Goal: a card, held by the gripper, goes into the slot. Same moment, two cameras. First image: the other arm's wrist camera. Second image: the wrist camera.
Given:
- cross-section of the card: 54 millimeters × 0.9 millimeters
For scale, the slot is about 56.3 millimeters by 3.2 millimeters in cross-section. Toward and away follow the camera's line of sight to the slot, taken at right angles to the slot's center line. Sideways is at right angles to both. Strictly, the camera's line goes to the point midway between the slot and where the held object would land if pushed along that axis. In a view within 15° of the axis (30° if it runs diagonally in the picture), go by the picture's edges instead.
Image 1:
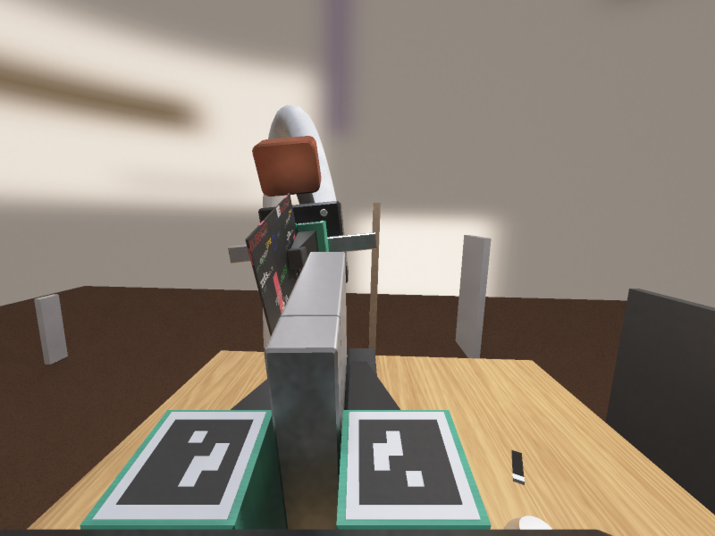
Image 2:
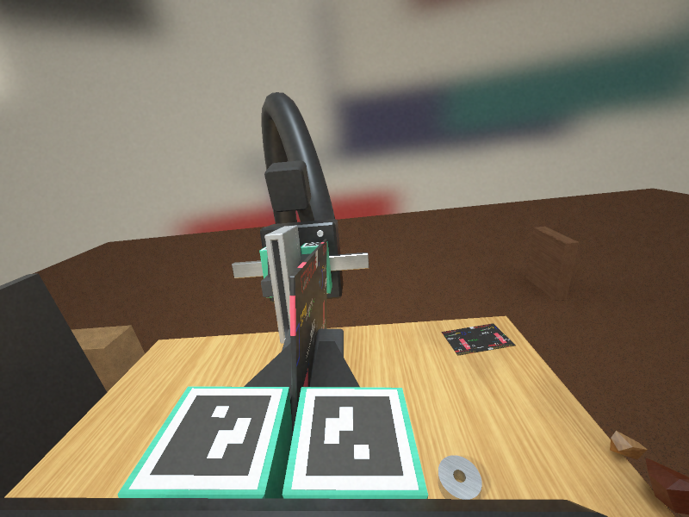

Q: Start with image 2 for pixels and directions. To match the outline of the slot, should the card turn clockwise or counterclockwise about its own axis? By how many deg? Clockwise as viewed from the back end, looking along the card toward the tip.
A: 5.3° counterclockwise

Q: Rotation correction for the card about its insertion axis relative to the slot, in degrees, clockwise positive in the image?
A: -5.3

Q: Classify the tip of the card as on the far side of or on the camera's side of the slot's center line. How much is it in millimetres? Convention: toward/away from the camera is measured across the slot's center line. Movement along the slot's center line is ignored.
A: 16 mm to the camera's side

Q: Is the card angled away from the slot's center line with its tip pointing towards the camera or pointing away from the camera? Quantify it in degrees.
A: 4.6° away

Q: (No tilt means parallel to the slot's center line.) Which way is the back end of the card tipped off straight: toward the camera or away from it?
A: The back end is tipped toward the camera.
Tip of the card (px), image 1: x=263, y=307
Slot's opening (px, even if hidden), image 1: x=330, y=349
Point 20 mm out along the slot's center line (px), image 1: x=334, y=317
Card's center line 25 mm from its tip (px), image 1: x=277, y=278
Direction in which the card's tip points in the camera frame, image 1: [0.04, 0.41, -0.91]
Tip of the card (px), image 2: x=325, y=297
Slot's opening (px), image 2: x=281, y=291
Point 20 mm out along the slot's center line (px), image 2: x=271, y=304
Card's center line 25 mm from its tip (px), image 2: x=321, y=314
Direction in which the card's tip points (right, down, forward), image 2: [0.00, -0.13, 0.99]
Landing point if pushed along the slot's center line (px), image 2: x=329, y=282
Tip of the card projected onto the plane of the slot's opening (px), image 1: x=242, y=342
